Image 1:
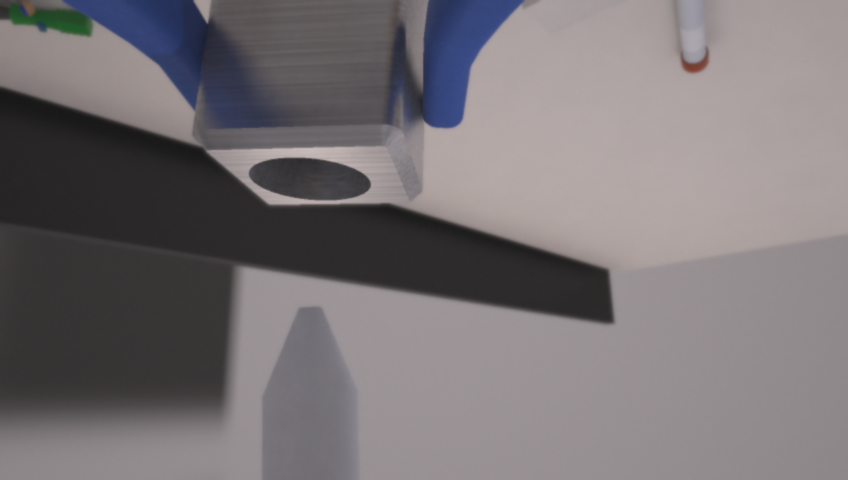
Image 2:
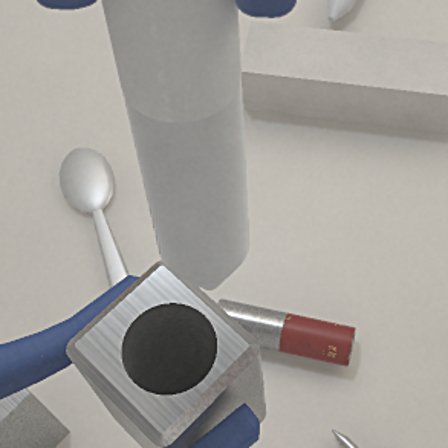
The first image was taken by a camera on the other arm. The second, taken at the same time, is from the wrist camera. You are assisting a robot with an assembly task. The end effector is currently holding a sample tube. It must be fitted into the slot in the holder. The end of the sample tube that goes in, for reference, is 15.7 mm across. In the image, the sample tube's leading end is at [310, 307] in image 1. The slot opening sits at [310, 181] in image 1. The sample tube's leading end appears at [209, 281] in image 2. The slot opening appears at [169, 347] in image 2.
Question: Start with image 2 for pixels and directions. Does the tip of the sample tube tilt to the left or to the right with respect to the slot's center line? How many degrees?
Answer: Left, 3°

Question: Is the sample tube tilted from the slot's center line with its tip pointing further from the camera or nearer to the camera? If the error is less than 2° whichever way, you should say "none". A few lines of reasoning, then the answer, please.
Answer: If it were straight, the sample tube would be seen about 23° from end-on
It's seen about 29° from end-on
Its back end leans 29 - 23 = 6° further from the camera, so its tip points nearer to the camera
So: Nearer

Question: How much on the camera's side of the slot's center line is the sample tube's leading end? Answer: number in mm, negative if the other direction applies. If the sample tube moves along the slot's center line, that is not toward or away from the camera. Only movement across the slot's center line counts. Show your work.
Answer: Image 2: tip at [209, 281], slot at [169, 347]
Image 1: tip at [310, 307], slot at [310, 181]
Let g be the gap along the axis, d the offset away from image 2's camera, and s the offset to the right in image 2
s ≈ 10.9 mm
In image 2 it looks 8.5 mm out along the axis: 0.34 g + 0.94 d - 0.09 s = 8.5
In image 1 it looks 21.4 mm out along the axis: 0.94 g + 0.05 d + 0.34 s = 21.4
Solving: g = 18.6 mm, d = 3.3 mm
So: -3.3
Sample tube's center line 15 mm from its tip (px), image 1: [311, 398]
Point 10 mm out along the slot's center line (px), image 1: [306, 241]
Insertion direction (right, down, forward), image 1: [0.03, -0.97, 0.26]
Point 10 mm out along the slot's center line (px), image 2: [163, 331]
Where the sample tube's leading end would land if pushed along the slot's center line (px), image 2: [217, 316]
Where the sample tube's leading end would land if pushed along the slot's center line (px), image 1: [318, 203]

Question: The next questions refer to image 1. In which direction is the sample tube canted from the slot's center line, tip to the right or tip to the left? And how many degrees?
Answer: Left, 5°

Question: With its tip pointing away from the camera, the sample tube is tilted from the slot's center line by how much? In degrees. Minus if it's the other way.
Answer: -3

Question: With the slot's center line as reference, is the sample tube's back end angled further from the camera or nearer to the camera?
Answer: Further
